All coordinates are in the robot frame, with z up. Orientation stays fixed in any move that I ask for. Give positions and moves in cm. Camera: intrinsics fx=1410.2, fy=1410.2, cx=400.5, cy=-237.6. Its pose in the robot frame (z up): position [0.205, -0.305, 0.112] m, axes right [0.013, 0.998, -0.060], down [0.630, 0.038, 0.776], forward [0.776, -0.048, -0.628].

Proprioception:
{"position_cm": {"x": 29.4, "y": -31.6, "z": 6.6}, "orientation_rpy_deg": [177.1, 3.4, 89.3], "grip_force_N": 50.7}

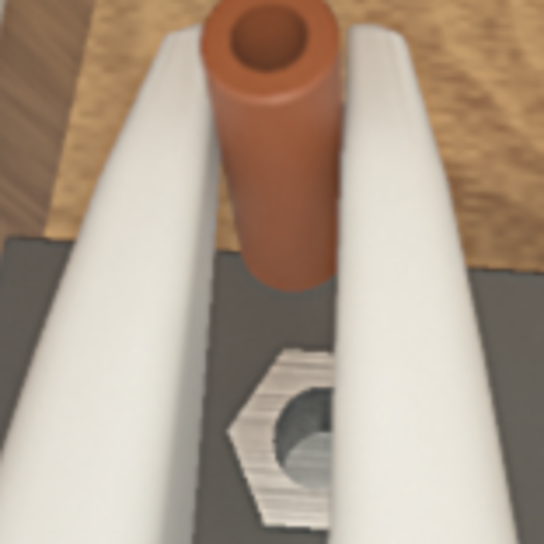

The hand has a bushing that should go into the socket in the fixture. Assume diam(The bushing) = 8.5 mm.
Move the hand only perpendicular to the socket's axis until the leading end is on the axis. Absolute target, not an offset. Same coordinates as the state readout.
{"x": 29.4, "y": -31.5, "z": 7.0}
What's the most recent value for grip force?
50.7 N
